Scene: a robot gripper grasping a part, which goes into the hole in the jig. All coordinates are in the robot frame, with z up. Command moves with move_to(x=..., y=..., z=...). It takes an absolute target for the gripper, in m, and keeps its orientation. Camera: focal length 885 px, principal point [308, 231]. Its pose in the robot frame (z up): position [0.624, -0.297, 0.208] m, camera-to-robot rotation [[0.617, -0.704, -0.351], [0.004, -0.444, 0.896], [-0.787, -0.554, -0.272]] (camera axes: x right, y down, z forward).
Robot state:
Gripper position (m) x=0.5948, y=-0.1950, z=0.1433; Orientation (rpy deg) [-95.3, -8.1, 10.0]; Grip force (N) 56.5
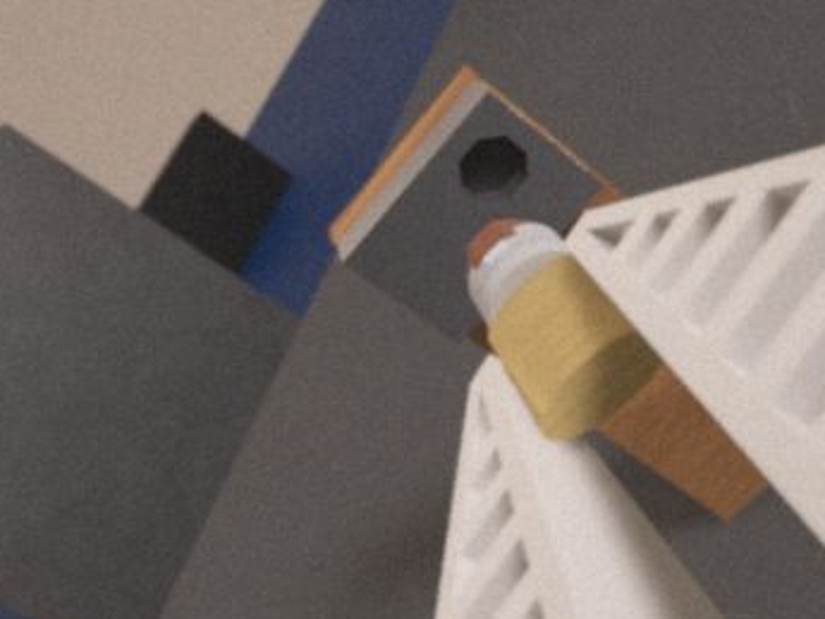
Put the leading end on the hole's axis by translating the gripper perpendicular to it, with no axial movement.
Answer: move_to(x=0.6001, y=-0.1945, z=0.1324)
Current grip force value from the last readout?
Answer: 56.5 N
